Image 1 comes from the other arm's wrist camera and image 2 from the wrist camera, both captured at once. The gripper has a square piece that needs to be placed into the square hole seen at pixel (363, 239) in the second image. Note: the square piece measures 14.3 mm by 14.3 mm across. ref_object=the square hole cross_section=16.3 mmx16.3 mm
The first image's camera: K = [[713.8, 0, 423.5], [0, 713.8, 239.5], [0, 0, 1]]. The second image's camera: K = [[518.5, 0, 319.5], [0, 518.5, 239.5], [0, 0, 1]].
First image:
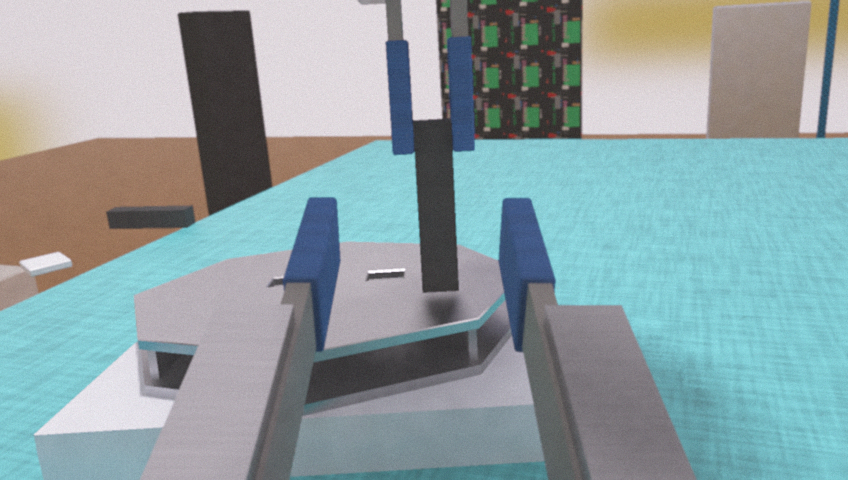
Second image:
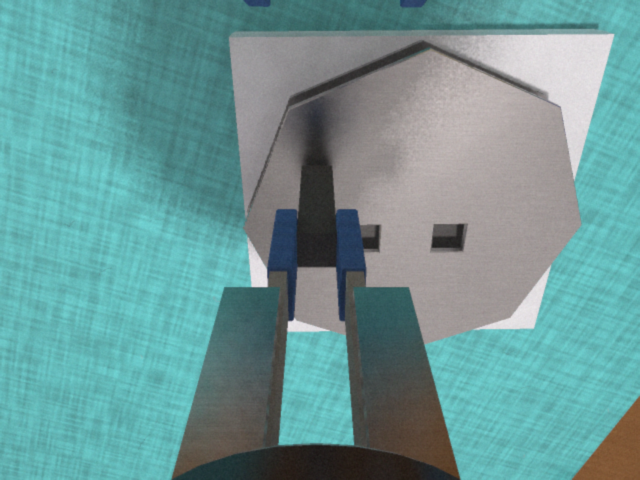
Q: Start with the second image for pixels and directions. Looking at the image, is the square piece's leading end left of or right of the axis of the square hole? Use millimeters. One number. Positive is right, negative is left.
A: -20.0
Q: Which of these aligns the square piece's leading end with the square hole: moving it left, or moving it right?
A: right
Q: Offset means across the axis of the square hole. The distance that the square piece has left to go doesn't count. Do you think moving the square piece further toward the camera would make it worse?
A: Yes
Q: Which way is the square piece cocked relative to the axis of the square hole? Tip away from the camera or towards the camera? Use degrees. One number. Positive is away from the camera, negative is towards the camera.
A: 2
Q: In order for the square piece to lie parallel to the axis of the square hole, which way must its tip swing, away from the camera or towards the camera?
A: towards
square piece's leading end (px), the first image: [440, 286]
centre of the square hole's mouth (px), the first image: [385, 275]
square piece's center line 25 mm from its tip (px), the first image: [437, 225]
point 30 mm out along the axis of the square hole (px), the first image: [380, 209]
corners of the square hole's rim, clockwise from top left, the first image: [368, 271], [404, 269], [403, 278], [366, 281]
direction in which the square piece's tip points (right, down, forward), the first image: [0.05, 0.97, 0.24]
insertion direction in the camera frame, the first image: [0.06, 0.98, 0.21]
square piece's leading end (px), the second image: [316, 179]
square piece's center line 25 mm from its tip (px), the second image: [316, 202]
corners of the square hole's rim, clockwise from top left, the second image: [348, 225], [380, 225], [378, 252], [347, 253]
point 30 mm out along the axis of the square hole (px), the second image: [369, 273]
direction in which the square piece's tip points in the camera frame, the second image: [0.00, -0.49, 0.87]
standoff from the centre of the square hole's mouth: 3.1 mm
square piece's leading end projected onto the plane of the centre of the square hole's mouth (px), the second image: [316, 177]
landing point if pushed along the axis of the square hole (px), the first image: [440, 293]
